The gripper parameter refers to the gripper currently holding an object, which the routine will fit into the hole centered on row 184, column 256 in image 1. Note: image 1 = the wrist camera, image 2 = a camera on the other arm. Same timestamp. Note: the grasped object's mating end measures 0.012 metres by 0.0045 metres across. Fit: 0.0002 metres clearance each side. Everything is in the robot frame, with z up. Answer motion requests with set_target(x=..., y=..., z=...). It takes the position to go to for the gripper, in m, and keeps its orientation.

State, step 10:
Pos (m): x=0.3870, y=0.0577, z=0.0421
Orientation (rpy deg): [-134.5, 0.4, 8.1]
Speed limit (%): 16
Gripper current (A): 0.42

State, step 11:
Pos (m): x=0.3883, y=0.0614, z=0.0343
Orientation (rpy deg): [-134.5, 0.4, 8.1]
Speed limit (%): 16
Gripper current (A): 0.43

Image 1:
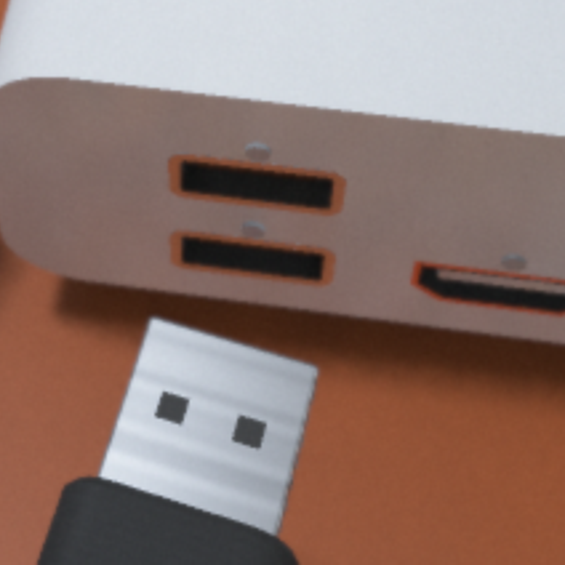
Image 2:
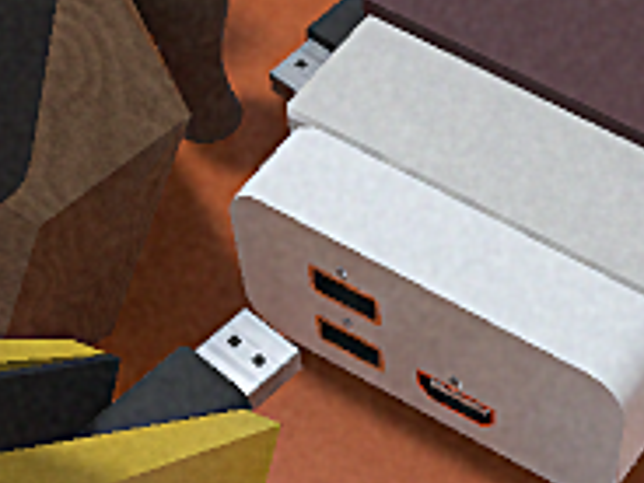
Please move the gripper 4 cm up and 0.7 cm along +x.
set_target(x=0.3953, y=0.0614, z=0.0743)
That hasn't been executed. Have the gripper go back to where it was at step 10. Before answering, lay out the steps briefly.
Now at x=0.3883, y=0.0614, z=0.0343
Move by x=-0.0013, y=-0.0037, z=0.0078
x: 0.3883 - 0.0013 = 0.3870
y: 0.0614 - 0.0037 = 0.0577
z: 0.0343 + 0.0078 = 0.0421
Answer: set_target(x=0.3870, y=0.0577, z=0.0421)
